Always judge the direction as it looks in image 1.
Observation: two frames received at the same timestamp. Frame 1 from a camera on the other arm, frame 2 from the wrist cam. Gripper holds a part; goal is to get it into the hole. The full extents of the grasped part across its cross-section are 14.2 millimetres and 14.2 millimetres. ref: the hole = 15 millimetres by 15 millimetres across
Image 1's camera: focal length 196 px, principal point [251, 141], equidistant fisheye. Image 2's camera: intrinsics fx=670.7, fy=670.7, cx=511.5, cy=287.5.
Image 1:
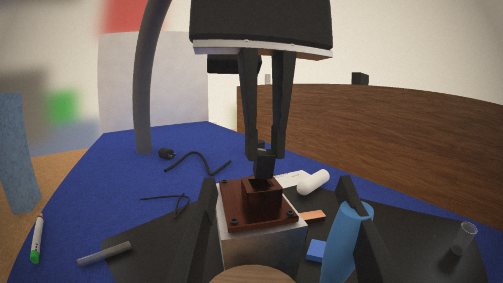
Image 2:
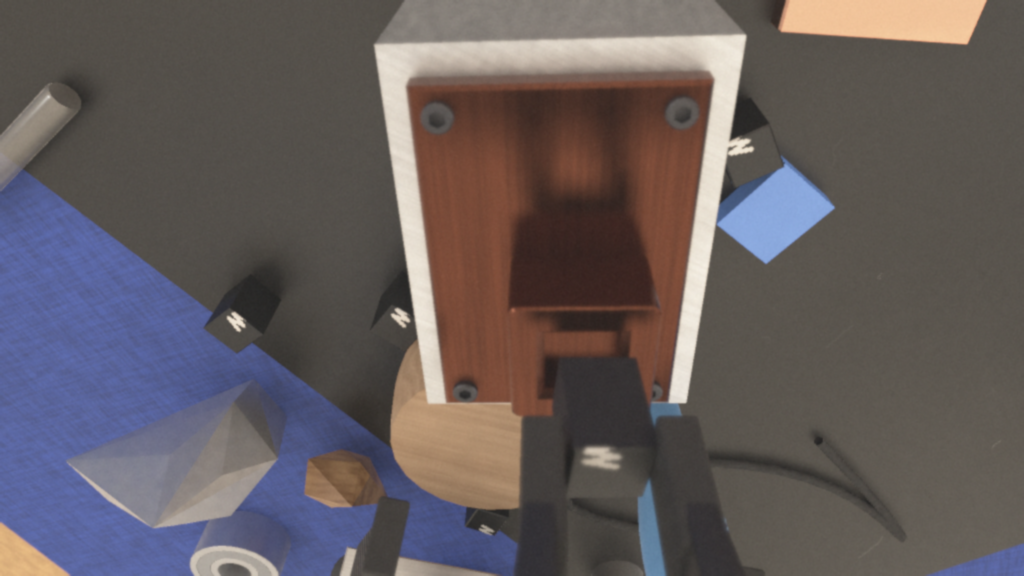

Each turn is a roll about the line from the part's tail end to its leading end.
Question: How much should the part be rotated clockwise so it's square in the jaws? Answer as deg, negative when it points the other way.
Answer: -6
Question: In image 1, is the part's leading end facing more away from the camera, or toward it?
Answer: away
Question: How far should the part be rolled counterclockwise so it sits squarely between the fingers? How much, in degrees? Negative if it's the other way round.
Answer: 6
